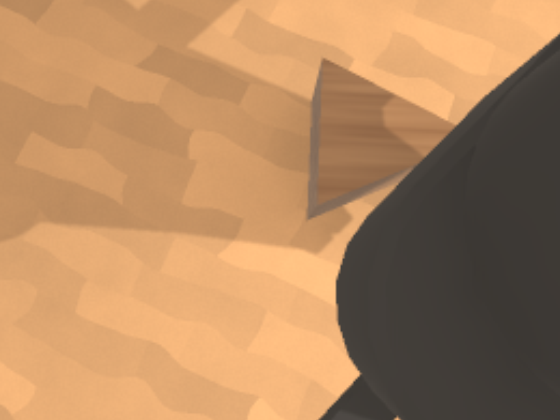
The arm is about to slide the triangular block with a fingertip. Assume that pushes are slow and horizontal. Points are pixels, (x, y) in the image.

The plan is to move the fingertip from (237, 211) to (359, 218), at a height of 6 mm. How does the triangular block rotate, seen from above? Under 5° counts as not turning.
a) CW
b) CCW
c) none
b
